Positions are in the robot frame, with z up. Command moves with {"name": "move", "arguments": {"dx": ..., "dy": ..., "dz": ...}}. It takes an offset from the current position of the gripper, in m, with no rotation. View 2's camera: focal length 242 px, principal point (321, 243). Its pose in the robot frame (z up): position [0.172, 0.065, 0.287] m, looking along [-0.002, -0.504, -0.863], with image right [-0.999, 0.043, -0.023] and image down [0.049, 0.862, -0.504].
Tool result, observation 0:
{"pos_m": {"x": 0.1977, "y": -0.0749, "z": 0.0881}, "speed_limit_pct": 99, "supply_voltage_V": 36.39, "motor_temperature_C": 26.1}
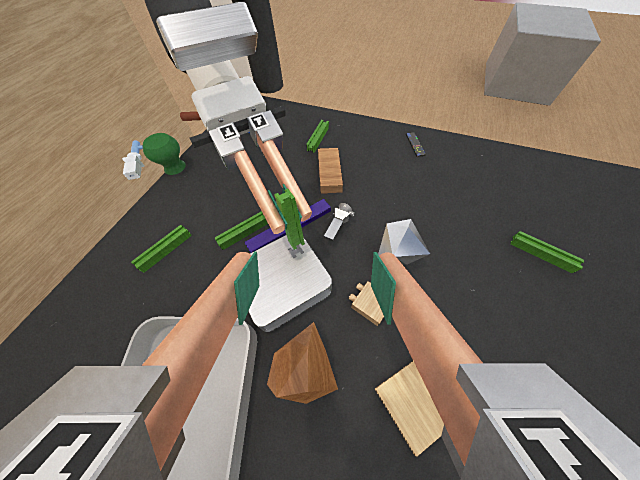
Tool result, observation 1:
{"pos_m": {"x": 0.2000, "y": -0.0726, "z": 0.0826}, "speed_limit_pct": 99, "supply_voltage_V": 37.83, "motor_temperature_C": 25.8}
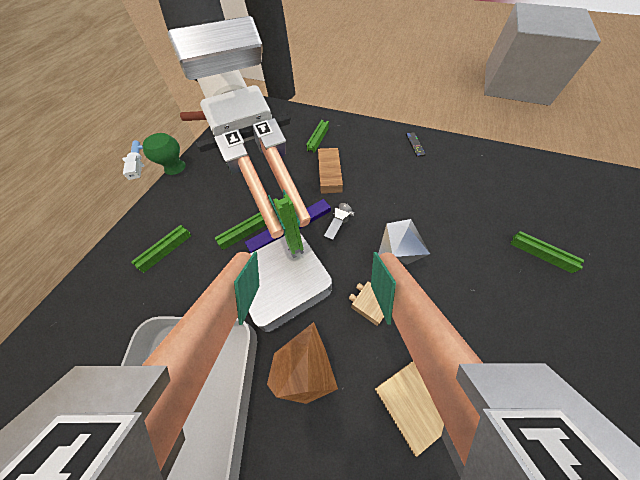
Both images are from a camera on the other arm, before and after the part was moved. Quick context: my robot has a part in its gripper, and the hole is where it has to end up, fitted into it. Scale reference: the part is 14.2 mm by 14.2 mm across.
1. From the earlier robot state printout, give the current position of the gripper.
{"x": 0.2000, "y": -0.0726, "z": 0.0826}

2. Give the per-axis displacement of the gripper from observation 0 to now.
{"x": 0.0023, "y": 0.0023, "z": -0.0055}

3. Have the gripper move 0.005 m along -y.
{"name": "move", "arguments": {"dx": 0.0000, "dy": -0.0050, "dz": 0.0000}}
